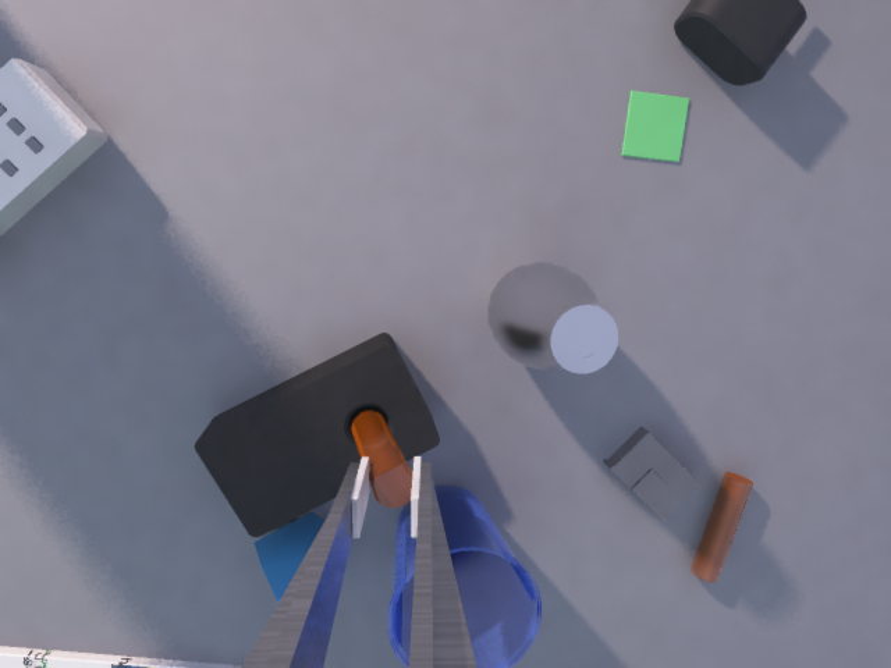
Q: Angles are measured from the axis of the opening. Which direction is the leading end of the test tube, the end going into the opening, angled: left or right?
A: left
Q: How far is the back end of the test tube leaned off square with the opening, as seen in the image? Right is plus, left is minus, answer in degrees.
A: 8°
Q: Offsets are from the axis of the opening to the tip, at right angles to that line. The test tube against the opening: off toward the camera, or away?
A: toward the camera
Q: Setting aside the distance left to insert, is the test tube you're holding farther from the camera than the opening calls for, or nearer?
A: Nearer
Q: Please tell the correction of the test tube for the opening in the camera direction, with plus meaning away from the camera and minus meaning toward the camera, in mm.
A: +4.5 mm
